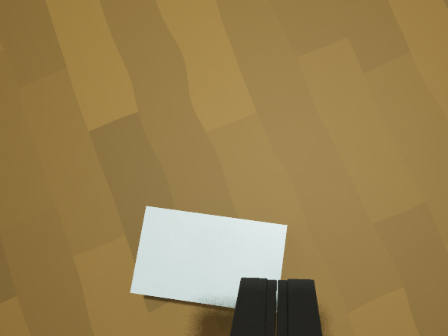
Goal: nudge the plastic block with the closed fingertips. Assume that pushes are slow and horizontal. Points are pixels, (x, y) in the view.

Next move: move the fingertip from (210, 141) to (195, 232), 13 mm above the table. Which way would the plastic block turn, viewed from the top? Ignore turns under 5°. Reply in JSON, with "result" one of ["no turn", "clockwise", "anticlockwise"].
{"result": "anticlockwise"}
